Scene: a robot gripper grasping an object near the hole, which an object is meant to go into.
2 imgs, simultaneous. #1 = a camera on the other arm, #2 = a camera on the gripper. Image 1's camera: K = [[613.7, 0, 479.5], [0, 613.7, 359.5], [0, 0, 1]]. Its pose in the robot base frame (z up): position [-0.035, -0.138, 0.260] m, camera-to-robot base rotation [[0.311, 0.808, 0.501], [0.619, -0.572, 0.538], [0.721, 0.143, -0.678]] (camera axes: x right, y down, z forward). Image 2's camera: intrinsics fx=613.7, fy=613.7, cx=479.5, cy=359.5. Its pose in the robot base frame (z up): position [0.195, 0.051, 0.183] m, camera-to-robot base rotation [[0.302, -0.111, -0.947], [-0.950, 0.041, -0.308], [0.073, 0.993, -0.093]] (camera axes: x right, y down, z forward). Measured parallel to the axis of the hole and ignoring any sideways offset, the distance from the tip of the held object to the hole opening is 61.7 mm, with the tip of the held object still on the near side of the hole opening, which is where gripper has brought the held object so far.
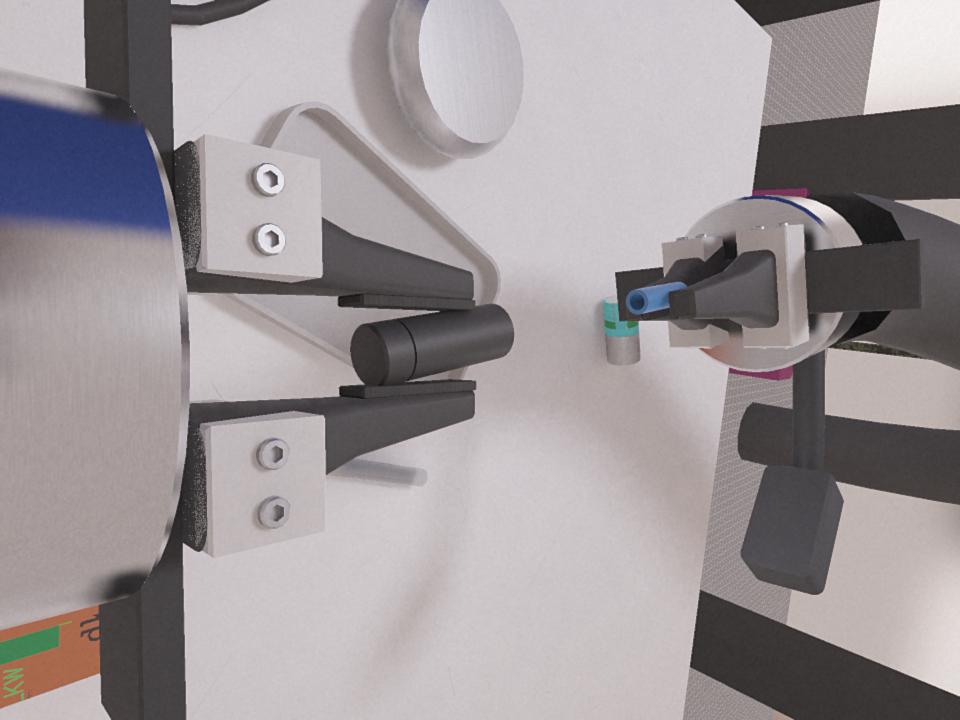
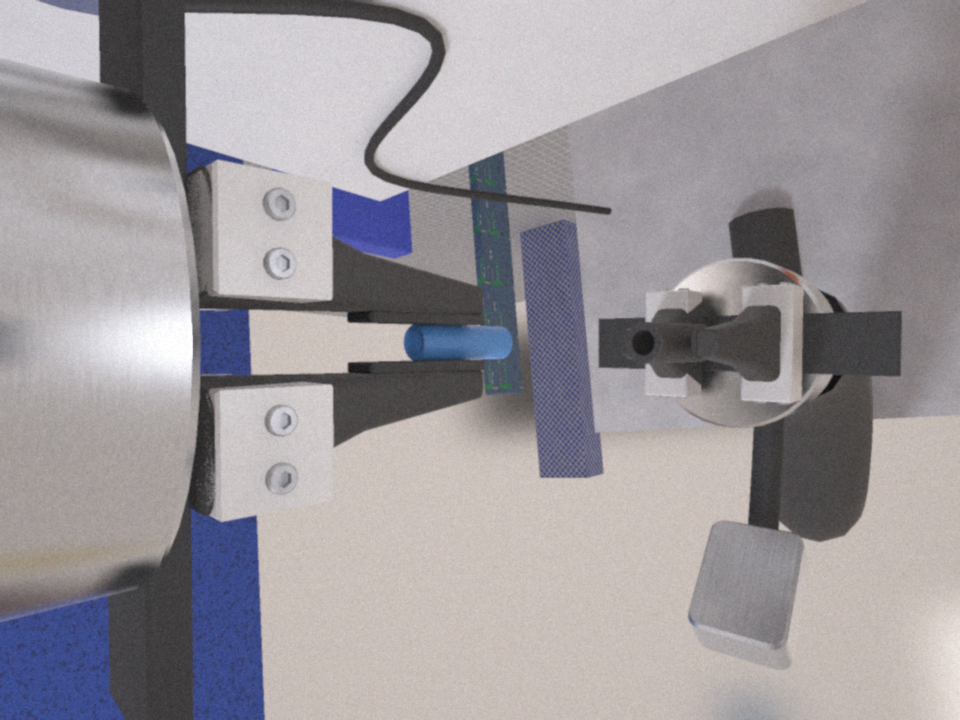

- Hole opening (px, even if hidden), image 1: (495, 330)
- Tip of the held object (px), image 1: (637, 301)
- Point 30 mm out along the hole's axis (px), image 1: (573, 314)
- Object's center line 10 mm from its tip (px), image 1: (654, 298)
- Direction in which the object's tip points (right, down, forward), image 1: [-0.71, 0.17, -0.68]
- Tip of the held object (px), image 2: (500, 342)
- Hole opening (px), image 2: (643, 342)
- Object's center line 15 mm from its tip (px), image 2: (452, 342)
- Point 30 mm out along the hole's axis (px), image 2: (582, 342)
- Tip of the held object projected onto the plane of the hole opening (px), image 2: (643, 342)
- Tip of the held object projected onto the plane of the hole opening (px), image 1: (495, 330)
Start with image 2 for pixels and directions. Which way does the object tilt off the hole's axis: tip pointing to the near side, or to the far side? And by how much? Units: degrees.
0°
